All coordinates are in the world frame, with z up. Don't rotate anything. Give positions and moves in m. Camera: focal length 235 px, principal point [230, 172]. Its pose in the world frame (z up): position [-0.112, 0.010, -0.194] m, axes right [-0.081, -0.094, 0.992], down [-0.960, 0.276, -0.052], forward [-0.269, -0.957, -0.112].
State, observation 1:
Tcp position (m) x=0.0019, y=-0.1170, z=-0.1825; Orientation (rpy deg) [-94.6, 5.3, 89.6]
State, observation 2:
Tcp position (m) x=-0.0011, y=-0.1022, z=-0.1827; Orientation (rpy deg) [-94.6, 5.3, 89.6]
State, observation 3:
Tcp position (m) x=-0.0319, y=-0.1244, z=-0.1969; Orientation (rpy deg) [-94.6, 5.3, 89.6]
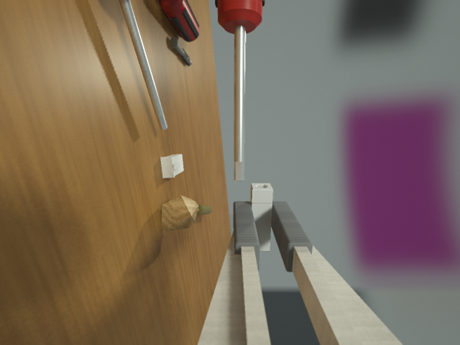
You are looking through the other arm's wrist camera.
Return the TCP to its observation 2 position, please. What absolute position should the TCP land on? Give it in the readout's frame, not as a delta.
x=-0.0011, y=-0.1022, z=-0.1827
